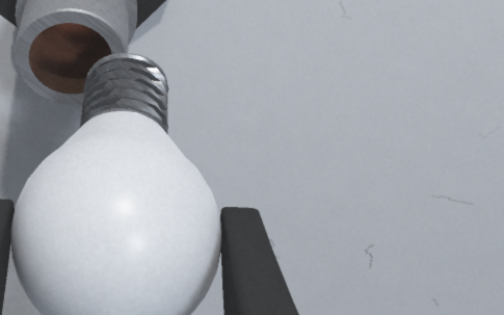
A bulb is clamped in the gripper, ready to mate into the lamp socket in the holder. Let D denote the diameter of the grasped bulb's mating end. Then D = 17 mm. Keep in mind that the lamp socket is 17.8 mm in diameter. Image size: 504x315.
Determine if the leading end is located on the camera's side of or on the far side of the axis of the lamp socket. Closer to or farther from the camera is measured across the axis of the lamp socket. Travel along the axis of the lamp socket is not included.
camera's side
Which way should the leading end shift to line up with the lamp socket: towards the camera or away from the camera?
away
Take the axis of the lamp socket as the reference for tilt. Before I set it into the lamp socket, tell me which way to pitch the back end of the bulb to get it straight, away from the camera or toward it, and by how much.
Toward the camera by 8.1°
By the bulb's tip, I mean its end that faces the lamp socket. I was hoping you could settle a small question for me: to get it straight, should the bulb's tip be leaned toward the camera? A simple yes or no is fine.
No
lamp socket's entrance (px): (70,59)
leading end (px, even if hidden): (126,82)
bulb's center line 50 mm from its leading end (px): (111,302)
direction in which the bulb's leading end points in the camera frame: [0.05, -0.67, 0.74]
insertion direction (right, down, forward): [0.02, -0.57, 0.82]
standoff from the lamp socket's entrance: 8.9 mm
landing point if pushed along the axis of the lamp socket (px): (127,59)
